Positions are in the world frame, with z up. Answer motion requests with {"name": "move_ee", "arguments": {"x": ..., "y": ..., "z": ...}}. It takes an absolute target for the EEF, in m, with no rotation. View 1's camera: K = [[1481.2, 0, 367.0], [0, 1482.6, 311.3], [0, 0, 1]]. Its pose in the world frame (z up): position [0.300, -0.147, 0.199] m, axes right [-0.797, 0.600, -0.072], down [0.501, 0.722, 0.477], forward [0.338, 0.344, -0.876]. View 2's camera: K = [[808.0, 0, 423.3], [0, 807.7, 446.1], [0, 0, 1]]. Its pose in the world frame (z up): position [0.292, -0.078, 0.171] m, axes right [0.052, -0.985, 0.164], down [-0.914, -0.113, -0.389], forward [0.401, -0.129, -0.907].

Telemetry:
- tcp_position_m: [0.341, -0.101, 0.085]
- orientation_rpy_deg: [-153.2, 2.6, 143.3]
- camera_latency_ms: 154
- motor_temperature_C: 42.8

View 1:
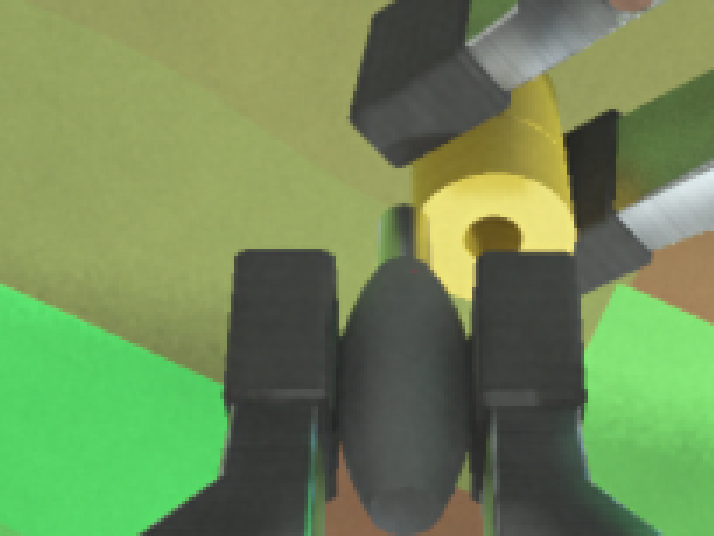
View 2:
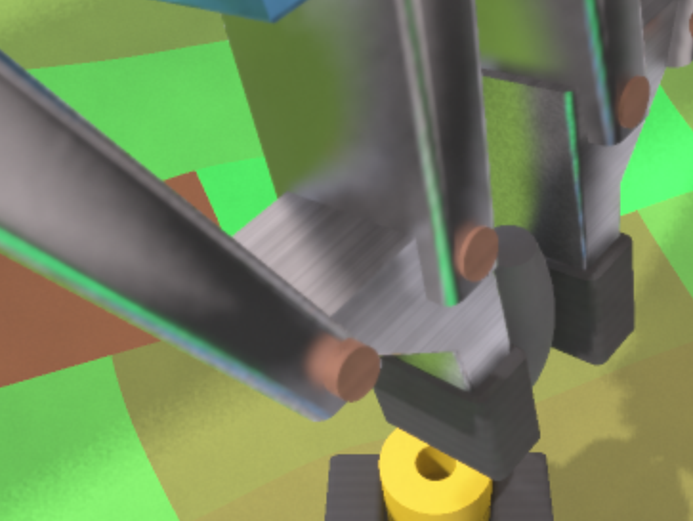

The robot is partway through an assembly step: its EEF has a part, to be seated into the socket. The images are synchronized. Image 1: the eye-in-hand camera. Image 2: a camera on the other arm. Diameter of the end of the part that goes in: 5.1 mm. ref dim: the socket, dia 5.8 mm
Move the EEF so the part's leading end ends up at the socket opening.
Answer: {"name": "move_ee", "arguments": {"x": 0.336, "y": -0.093, "z": 0.082}}
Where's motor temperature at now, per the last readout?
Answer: 42.8 C
